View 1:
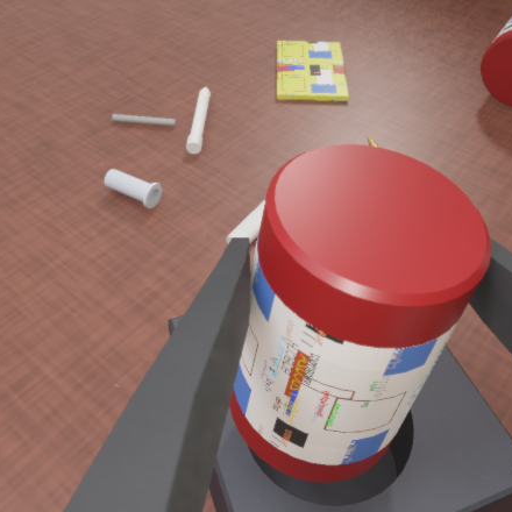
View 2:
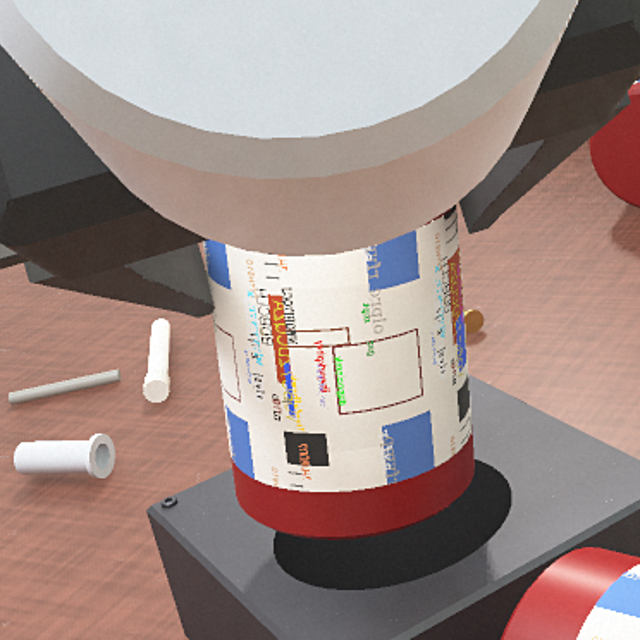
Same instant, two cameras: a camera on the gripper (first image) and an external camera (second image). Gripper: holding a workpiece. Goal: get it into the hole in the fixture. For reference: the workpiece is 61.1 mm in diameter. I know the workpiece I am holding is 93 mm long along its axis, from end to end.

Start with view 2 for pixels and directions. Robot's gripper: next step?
Tilt the workpiece's upper end 7 deg to the left, pivoting on its bottom. Shift the workpiece 6.8 mm to the right. Then slide it straight in.
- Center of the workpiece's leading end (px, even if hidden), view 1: (312, 398)
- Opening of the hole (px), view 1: (327, 416)
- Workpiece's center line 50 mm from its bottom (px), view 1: (343, 310)
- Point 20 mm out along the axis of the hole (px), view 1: (332, 386)
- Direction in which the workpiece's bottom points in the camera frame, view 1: [-0.16, 0.77, 0.62]
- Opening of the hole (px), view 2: (392, 516)
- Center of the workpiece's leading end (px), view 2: (356, 481)
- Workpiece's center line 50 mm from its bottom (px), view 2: (338, 300)
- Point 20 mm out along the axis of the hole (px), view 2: (376, 450)
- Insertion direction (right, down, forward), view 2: [0.17, 0.92, 0.34]
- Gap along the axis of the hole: 12.9 mm
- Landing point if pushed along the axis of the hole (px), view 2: (367, 524)
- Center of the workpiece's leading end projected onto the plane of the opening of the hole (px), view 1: (309, 416)
